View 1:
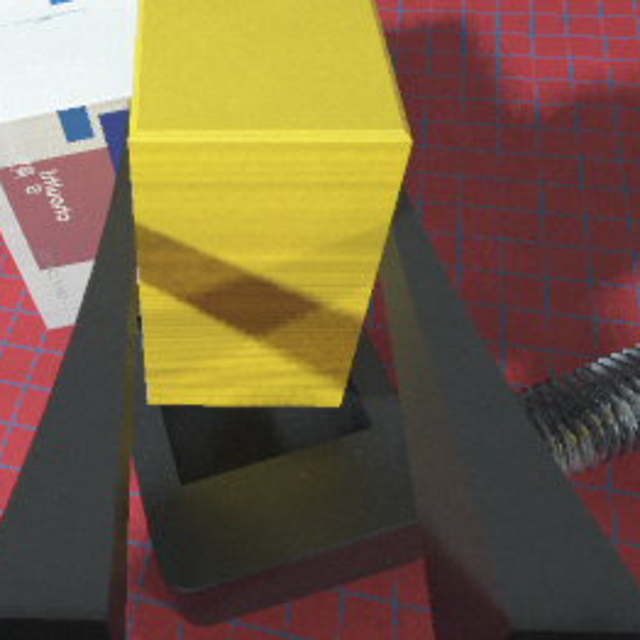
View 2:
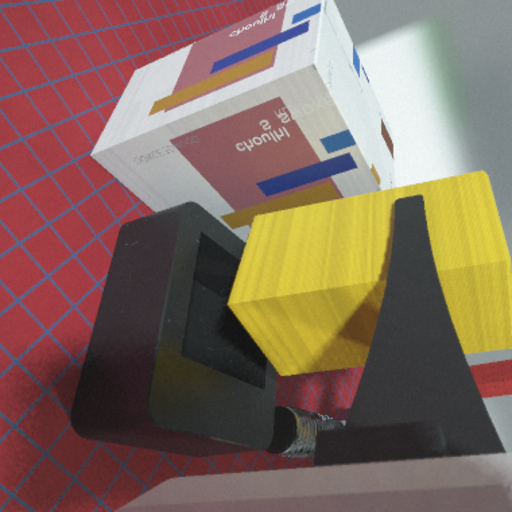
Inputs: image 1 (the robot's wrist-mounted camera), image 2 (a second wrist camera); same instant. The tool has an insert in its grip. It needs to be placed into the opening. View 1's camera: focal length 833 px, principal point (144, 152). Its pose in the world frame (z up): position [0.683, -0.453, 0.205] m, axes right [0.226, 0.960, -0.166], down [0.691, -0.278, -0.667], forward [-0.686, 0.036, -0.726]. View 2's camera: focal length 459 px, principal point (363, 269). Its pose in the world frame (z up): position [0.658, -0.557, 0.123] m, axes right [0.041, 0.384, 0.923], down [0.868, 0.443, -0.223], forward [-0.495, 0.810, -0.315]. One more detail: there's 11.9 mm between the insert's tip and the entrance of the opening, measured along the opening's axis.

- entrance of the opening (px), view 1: (246, 368)
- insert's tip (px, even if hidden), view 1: (238, 325)
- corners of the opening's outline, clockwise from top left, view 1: (136, 317), (302, 268), (374, 427), (180, 486)
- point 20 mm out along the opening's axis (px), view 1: (239, 323)
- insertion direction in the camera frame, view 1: [0.17, 0.67, 0.73]
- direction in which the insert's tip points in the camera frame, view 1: [0.04, 0.69, 0.72]
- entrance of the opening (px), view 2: (234, 313)
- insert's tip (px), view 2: (264, 296)
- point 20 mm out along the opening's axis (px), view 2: (283, 302)
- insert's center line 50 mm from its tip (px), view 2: (406, 273)
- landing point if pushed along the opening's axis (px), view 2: (236, 303)
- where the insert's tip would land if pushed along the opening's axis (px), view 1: (242, 352)
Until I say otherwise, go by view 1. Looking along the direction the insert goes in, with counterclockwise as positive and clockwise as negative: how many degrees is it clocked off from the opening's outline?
-15°
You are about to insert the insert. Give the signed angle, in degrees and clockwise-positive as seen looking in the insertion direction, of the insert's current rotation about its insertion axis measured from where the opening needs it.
+15°
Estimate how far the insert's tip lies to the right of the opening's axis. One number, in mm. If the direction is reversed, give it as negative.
-0.3
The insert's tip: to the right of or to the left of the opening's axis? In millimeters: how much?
left, 0.3 mm
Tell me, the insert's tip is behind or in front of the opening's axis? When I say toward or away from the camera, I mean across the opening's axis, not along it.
behind
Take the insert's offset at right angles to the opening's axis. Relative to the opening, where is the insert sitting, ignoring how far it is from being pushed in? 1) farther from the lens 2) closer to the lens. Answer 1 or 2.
1
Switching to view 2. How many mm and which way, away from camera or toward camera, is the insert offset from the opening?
2.5 mm away from the camera.
